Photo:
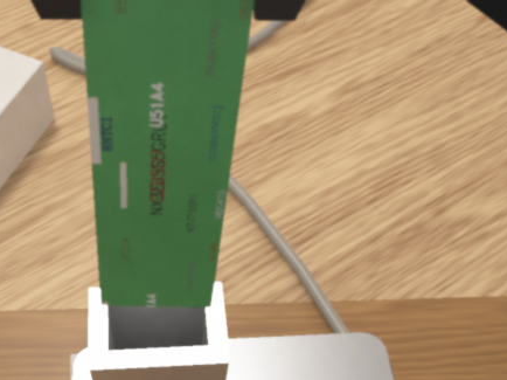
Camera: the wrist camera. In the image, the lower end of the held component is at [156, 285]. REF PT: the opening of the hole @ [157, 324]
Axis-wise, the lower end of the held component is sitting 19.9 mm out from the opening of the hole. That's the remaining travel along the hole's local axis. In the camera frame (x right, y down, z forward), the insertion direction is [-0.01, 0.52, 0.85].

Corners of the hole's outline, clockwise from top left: [107, 303], [205, 298], [209, 346], [107, 351]
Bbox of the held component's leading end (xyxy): [103, 264, 208, 307]
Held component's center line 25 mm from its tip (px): [159, 203]
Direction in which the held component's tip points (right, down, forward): [-0.05, 0.62, 0.79]
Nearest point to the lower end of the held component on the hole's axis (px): [155, 280]
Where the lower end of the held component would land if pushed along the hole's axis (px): [158, 328]
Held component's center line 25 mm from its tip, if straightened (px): [153, 215]

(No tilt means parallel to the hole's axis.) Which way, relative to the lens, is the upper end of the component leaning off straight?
Away from the lens

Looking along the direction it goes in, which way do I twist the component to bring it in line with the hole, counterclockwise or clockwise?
Twist it 3° counterclockwise.

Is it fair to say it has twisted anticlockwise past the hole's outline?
No

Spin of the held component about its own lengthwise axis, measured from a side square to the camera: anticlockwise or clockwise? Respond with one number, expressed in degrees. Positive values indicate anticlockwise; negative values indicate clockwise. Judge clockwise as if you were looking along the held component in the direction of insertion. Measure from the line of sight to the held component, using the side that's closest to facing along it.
1

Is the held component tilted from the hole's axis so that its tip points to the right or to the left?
Left

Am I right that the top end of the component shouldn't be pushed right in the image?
Yes

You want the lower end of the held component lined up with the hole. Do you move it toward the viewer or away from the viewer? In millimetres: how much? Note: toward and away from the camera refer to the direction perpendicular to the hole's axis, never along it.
1.1 mm away
